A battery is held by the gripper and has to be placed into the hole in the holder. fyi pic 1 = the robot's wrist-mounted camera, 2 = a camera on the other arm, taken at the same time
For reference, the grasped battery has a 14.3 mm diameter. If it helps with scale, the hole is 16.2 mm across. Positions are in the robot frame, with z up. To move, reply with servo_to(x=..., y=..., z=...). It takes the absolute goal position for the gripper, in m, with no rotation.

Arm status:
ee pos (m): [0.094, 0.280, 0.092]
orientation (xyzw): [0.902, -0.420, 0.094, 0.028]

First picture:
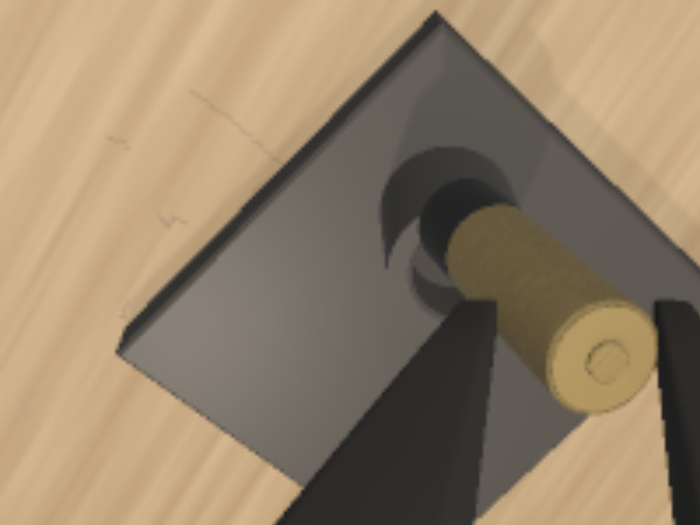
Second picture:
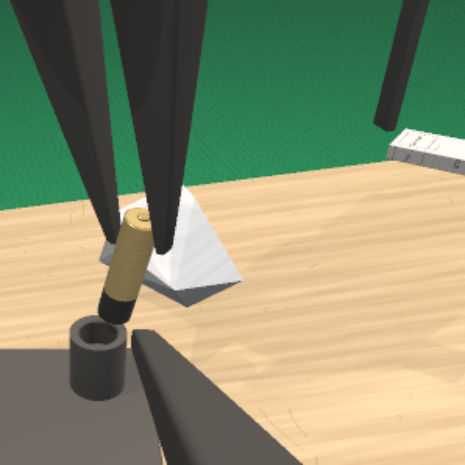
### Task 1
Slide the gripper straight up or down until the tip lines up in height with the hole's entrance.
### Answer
servo_to(x=0.094, y=0.280, z=0.088)
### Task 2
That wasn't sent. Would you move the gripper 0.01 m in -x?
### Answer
servo_to(x=0.084, y=0.280, z=0.092)
